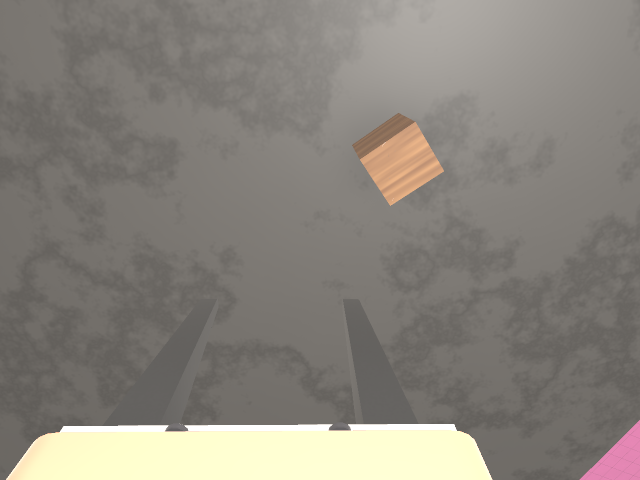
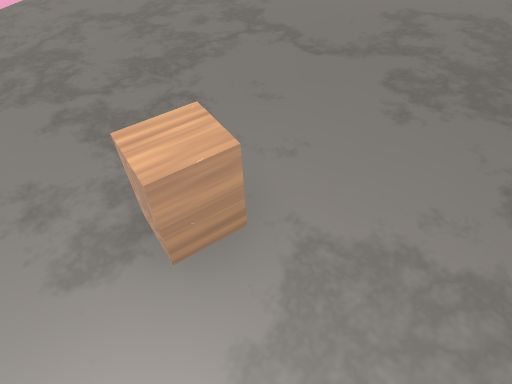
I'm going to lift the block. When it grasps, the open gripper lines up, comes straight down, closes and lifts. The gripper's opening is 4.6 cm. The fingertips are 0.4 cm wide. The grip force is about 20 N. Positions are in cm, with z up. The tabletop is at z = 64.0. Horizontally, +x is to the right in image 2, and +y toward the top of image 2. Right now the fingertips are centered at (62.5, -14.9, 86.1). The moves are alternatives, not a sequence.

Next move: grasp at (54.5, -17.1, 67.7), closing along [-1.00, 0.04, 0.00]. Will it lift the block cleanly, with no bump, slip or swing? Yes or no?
No

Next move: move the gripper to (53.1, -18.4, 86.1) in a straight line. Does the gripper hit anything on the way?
No.

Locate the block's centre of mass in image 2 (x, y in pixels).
(185, 183)

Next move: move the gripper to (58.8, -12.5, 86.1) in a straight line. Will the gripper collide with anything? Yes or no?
No
